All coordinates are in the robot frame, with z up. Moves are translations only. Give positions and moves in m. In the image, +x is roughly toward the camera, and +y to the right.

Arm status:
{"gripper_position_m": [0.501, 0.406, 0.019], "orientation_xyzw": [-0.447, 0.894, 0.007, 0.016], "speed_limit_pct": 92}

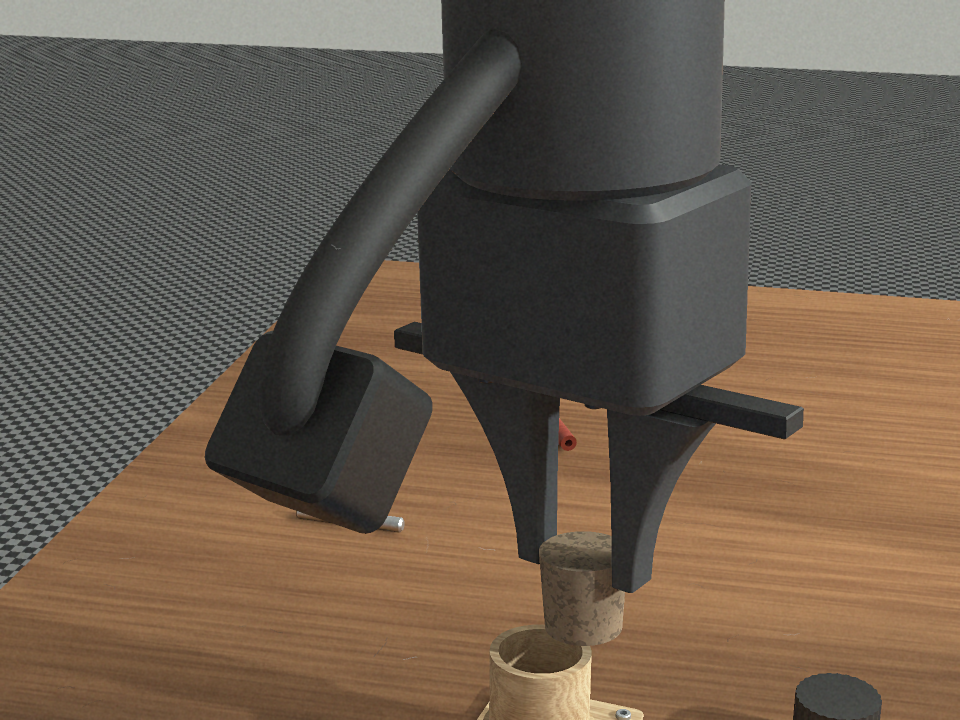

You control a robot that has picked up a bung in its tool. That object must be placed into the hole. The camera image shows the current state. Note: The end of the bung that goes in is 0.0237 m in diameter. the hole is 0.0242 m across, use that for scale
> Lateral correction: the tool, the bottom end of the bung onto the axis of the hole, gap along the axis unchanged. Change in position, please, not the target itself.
[0.002, -0.012, 0.000]
